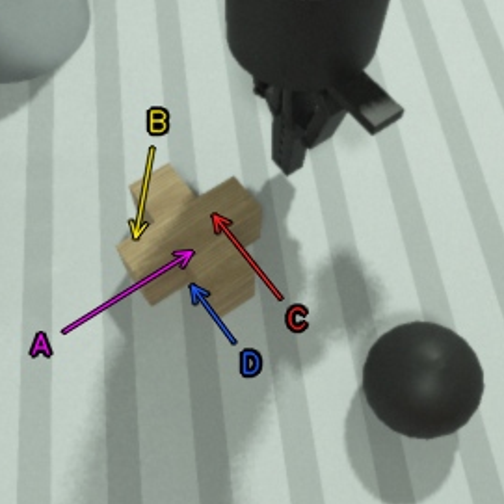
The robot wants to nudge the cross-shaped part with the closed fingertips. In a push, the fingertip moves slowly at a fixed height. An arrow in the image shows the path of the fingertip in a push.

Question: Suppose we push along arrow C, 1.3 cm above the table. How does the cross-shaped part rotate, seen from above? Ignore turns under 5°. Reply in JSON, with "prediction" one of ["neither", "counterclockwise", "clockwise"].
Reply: {"prediction": "counterclockwise"}
